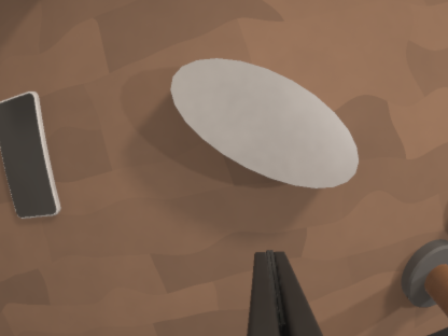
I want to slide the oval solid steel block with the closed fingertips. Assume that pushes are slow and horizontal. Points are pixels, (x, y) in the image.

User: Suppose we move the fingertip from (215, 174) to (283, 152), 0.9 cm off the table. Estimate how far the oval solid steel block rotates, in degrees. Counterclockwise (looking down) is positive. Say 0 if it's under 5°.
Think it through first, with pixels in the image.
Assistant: In the image, it goes mostly right.
The center of mass is at (266, 122).
The push's line passes below the center of mass.
Pushing right, below the center of mass, turns it counterclockwise.
Answer: 20
